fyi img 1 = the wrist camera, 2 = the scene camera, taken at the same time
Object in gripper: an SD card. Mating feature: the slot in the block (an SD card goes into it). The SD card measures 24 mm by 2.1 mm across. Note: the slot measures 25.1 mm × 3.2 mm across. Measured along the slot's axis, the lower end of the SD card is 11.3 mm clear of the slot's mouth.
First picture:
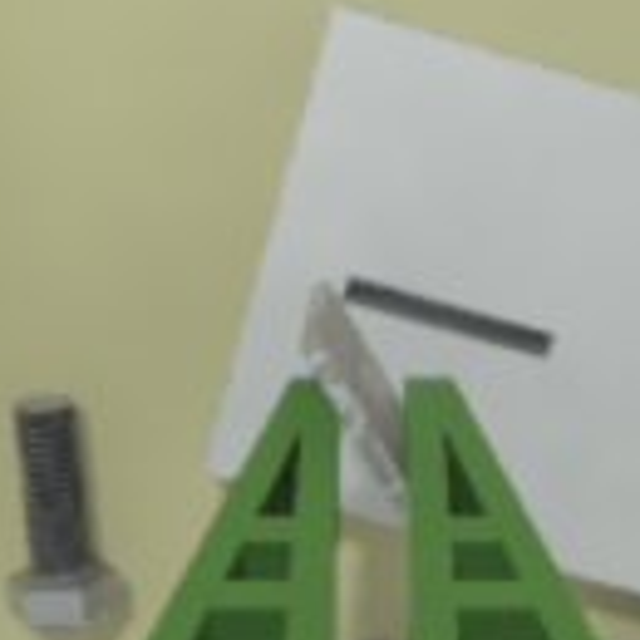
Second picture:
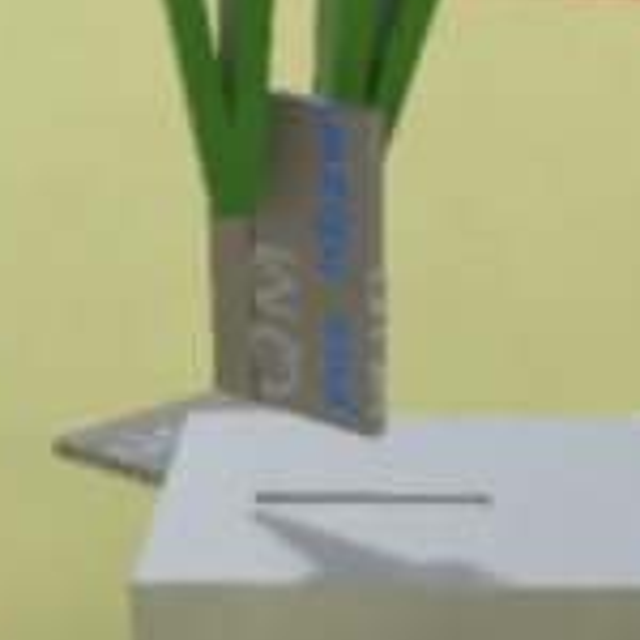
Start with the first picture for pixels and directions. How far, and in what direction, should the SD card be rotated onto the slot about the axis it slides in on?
43.3 degrees counterclockwise
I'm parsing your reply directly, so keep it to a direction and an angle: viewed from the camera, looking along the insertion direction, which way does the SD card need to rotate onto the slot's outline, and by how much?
counterclockwise 43.3°
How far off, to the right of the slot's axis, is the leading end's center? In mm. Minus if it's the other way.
-8.6
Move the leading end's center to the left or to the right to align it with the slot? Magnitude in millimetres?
right, 8.6 mm
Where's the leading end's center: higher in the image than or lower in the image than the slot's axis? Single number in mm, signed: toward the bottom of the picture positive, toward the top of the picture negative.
+4.2
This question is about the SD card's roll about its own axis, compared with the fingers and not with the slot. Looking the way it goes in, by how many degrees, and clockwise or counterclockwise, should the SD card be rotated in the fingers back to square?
It should be rotated 30.4° clockwise back to square.
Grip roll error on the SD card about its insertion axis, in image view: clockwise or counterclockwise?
counterclockwise
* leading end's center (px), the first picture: [374, 374]
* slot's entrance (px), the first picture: [448, 317]
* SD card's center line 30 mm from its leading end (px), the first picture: [375, 447]
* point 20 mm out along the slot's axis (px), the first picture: [456, 355]
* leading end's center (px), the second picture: [298, 412]
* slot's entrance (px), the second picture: [372, 498]
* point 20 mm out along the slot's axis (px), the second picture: [369, 312]
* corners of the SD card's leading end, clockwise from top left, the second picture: [214, 390], [229, 386], [386, 435], [371, 440]
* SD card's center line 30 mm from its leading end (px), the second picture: [291, 114]
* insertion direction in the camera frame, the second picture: [0.00, 0.87, 0.49]
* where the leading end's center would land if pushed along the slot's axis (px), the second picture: [301, 517]
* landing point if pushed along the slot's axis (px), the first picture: [374, 352]
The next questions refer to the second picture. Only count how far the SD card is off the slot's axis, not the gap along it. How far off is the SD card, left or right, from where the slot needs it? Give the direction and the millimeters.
7.5 mm left
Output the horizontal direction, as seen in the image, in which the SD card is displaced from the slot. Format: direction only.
left
